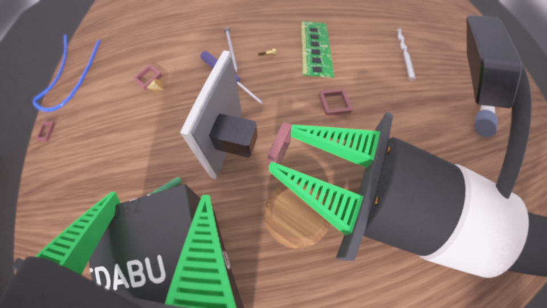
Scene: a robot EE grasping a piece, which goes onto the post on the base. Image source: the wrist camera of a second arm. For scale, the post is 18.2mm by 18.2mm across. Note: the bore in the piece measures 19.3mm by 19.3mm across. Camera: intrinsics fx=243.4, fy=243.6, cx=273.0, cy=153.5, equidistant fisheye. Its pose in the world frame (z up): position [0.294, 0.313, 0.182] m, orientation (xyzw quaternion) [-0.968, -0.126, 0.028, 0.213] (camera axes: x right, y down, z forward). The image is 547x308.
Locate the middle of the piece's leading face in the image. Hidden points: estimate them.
(275, 146)

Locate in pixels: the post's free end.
(253, 140)

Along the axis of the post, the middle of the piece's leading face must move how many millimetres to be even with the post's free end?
14 mm

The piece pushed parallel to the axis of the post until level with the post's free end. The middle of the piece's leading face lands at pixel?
(254, 141)

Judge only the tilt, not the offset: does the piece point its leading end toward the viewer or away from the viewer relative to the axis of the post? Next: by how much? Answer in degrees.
Away, 4°

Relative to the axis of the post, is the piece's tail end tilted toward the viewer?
Yes

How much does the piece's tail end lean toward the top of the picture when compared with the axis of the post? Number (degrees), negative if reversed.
-8

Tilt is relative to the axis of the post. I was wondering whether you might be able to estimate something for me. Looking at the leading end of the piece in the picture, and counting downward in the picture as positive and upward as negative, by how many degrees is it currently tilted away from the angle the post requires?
-8°

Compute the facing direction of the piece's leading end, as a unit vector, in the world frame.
[-0.99, 0.15, -0.01]

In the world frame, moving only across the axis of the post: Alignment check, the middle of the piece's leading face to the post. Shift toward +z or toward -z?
+z

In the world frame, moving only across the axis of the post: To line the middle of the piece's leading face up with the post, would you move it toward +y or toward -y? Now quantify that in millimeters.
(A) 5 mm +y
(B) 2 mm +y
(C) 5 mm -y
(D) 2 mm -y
D

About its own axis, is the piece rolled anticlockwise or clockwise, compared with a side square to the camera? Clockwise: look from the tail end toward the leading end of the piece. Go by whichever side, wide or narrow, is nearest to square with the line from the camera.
Clockwise

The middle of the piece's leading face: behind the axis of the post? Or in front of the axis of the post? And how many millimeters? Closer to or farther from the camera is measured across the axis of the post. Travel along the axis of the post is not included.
Unclear from this view: somewhere between 4 mm in front and 10 mm behind. A closer look or another angle would help.
